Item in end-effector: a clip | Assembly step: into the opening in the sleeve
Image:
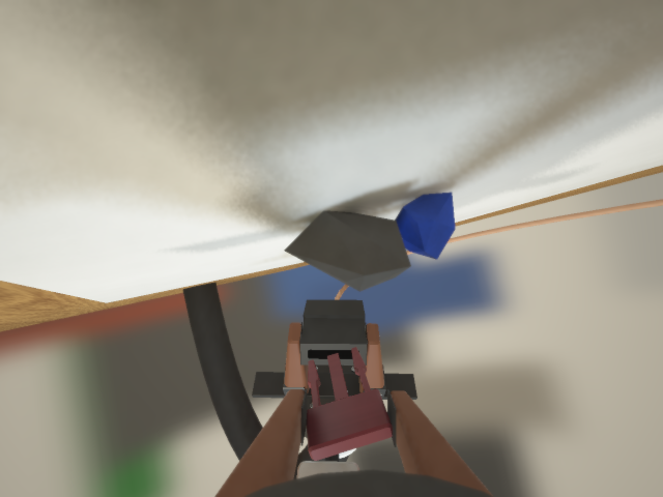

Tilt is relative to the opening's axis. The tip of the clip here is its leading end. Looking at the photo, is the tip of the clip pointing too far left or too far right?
It's pointing too far left.
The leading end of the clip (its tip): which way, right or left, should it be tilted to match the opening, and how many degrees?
Right, 9°
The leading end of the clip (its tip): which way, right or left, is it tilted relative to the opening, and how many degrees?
Left, 9°
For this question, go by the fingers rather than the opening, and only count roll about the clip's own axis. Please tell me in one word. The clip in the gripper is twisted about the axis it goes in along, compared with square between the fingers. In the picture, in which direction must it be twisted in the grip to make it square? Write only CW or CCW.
CW
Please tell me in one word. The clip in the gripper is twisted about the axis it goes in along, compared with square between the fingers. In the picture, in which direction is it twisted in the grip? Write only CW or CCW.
CCW
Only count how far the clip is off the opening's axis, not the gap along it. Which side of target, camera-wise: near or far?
Near.
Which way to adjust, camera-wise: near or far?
Far.
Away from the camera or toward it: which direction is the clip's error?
Toward the camera.
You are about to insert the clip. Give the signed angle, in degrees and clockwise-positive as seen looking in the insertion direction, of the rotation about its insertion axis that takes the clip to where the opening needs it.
+14°
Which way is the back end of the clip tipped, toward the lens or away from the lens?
Away from the lens
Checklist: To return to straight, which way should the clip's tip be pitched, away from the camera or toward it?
The tip should be pitched 6° away from the camera.
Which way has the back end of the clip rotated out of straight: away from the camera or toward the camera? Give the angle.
Away from the camera, 6°
